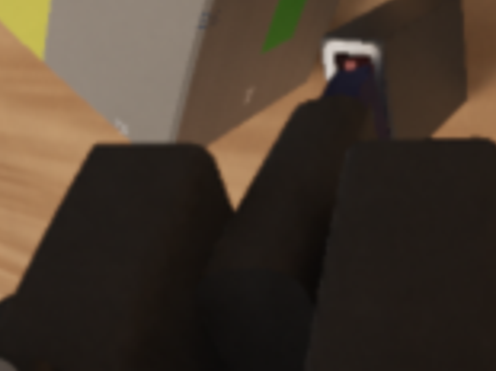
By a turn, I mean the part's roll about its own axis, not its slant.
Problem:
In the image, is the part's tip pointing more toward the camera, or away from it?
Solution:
Away

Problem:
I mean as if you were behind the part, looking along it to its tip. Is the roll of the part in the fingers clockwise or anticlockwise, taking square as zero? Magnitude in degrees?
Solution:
Anticlockwise, 8.3°
